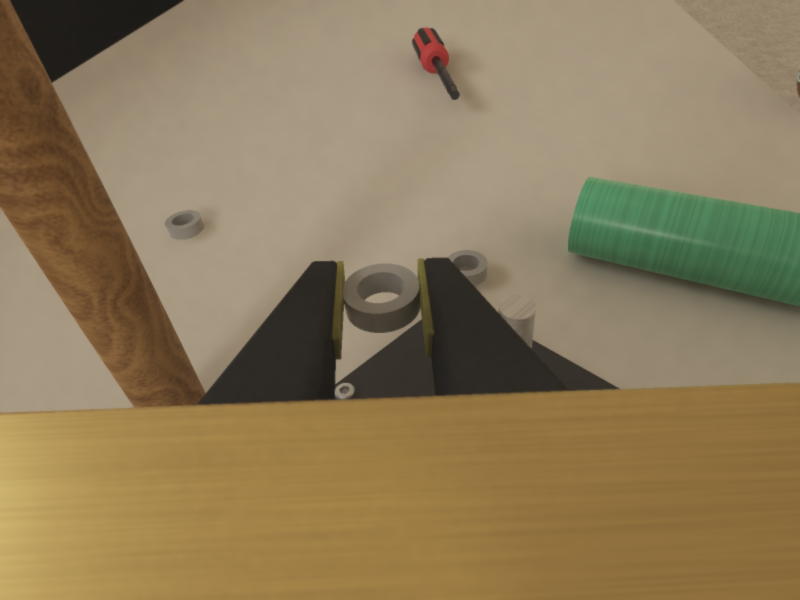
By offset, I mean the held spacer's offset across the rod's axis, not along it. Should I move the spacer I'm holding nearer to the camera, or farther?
I should move it farther.
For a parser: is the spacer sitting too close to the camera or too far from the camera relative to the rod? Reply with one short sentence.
It is too close to the camera.
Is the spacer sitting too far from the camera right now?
No
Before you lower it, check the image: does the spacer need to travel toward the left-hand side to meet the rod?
No
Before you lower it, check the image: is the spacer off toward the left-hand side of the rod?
Yes
